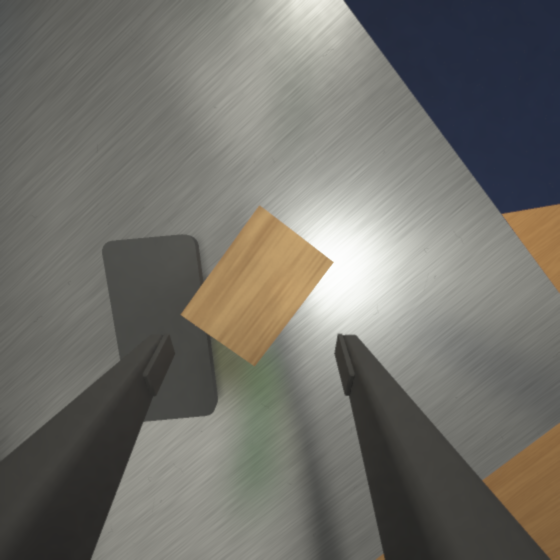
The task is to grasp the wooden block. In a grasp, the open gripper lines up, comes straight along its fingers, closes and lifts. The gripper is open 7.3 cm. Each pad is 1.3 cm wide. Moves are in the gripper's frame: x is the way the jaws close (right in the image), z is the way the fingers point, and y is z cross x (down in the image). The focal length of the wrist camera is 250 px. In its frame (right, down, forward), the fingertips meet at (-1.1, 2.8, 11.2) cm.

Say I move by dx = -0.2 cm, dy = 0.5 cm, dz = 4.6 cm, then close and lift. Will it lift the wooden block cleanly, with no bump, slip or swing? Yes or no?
No

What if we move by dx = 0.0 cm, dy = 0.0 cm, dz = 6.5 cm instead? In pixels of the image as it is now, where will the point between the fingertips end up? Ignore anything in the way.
(262, 271)

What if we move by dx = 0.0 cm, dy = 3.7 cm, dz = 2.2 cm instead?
(260, 360)

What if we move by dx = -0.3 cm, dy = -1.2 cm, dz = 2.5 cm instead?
(251, 290)

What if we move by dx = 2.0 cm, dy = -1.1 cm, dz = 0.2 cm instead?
(300, 321)
